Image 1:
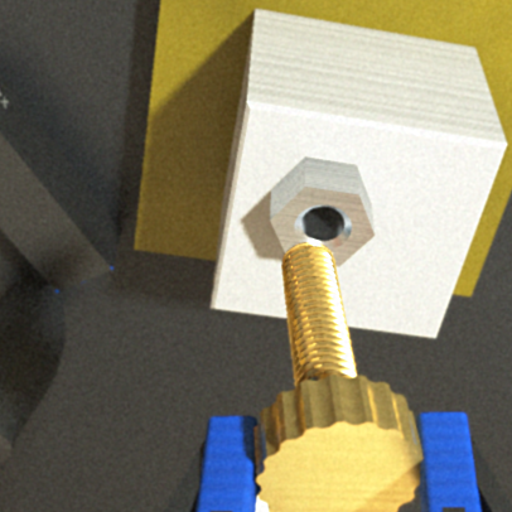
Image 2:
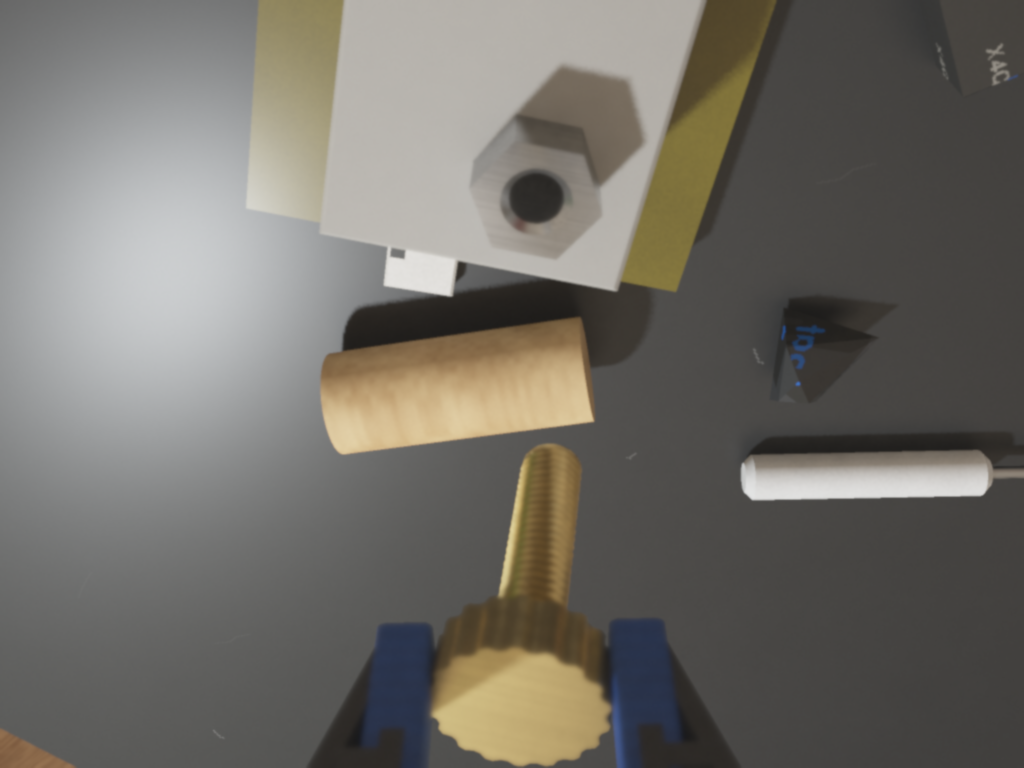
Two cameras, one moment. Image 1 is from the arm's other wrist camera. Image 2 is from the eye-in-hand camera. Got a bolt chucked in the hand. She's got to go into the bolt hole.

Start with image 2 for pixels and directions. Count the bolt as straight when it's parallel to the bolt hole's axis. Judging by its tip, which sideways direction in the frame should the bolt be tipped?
Left

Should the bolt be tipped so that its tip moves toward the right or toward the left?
Its tip should move toward the left.

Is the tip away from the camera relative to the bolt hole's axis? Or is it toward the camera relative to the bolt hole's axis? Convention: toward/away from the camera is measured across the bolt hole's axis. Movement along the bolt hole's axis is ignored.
Away

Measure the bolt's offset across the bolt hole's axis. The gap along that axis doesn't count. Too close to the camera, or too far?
Too far.
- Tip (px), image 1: [307, 261]
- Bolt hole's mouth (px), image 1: [322, 228]
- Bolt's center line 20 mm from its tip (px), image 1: [322, 359]
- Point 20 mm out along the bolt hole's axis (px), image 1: [325, 298]
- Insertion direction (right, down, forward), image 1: [-0.02, -0.58, 0.81]
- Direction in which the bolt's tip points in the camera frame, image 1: [-0.12, -0.58, 0.81]
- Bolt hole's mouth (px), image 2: [536, 202]
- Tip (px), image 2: [552, 465]
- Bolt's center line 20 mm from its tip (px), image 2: [536, 575]
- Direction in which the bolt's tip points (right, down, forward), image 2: [0.12, -0.58, 0.80]
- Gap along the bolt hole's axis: 0.0355 m
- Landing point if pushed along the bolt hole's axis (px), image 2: [552, 322]
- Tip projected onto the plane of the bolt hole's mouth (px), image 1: [306, 133]
